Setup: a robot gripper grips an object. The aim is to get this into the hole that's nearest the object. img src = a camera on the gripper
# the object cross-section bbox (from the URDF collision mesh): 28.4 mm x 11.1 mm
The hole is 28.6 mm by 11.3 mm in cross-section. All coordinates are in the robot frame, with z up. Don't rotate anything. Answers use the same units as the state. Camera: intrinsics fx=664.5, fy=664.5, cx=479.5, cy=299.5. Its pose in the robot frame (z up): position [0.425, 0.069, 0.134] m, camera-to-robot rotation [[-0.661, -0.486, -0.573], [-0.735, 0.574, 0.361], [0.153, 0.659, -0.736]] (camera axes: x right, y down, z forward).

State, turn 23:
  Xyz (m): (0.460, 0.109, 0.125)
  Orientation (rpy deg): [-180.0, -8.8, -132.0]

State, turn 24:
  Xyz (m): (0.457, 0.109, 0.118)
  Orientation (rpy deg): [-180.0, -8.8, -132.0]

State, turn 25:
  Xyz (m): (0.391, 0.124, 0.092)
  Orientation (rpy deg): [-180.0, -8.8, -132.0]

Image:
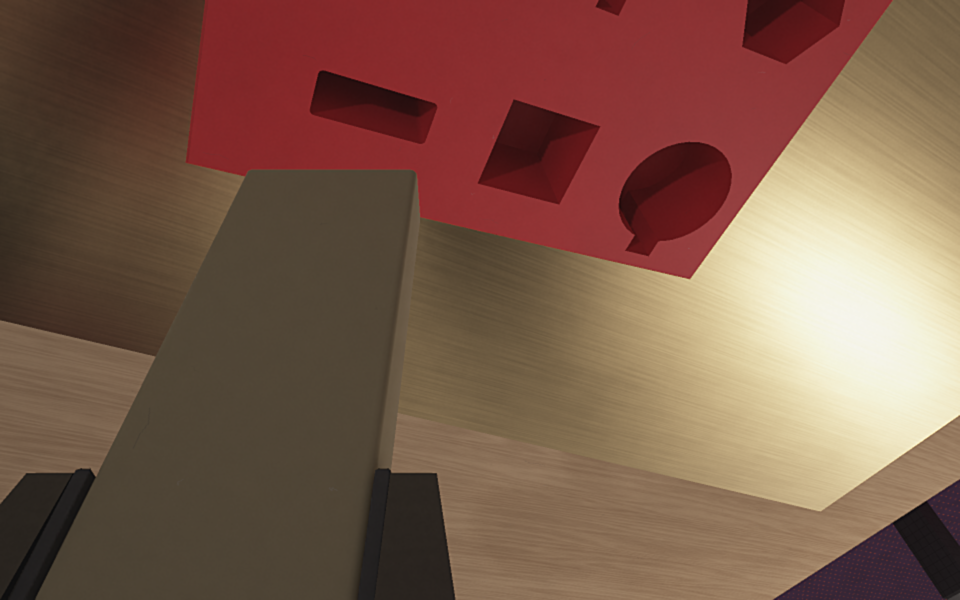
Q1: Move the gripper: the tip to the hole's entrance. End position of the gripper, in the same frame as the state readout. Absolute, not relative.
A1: (0.380, 0.124, 0.042)
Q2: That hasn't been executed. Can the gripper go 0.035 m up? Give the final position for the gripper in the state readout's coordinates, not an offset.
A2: (0.391, 0.124, 0.127)
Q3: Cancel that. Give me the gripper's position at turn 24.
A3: (0.457, 0.109, 0.118)
